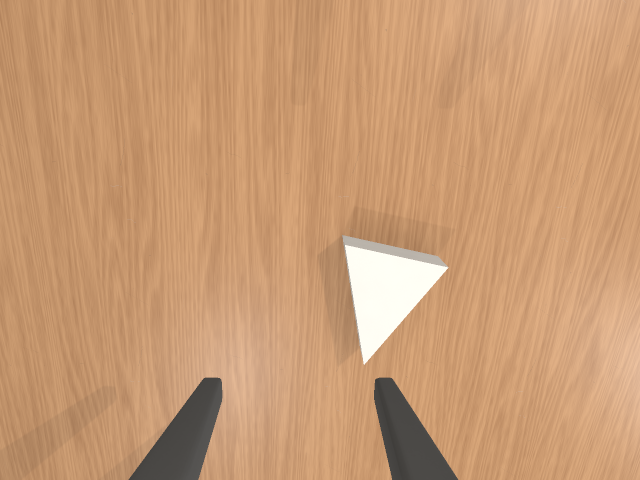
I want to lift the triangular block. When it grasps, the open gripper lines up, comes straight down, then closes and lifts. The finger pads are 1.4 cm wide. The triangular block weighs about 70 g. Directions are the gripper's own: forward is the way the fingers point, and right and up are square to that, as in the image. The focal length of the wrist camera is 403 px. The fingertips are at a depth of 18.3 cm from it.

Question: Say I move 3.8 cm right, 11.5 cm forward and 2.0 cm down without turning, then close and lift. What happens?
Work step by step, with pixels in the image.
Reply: Open fingertips: (307, 311) and (399, 312)
Their height above the table: 1.2 cm
Way in: a finger hits the triangular block at (405, 312).
Answer: A finger hits the triangular block on the way in.

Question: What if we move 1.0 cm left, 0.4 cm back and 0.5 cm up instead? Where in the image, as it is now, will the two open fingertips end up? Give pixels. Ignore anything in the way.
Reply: (195, 384) and (353, 384)

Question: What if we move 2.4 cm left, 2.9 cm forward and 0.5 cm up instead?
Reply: (186, 343) and (320, 344)

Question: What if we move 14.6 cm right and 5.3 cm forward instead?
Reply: (490, 330) and (604, 331)

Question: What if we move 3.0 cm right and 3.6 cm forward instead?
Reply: (291, 345) and (418, 346)

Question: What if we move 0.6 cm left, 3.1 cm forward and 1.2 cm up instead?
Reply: (221, 330) and (355, 330)

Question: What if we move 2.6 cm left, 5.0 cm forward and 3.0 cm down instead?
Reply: (197, 377) and (314, 377)

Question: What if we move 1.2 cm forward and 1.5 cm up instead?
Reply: (225, 344) and (372, 345)

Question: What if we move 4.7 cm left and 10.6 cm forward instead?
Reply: (185, 290) and (284, 291)
